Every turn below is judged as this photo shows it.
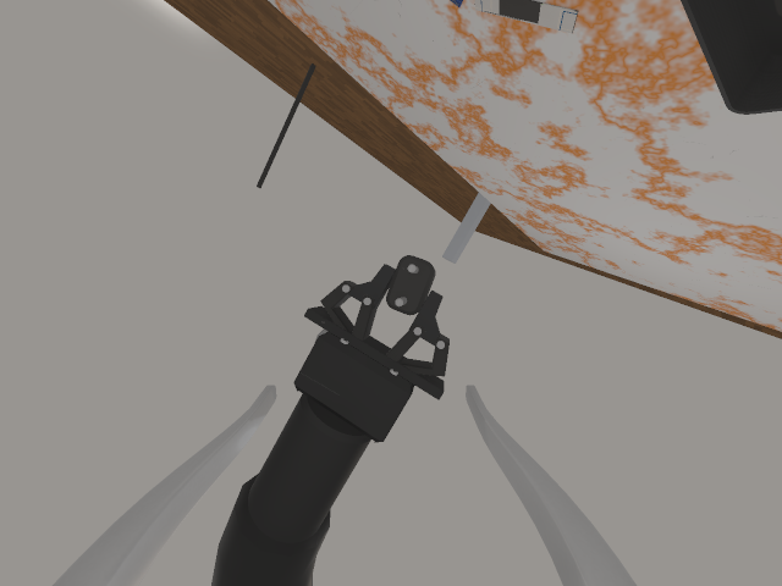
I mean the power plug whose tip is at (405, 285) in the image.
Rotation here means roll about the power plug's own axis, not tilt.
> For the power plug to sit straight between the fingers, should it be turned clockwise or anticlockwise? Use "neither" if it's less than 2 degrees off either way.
Clockwise
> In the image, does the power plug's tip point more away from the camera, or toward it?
Toward
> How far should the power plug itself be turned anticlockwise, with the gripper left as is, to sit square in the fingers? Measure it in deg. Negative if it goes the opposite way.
-9
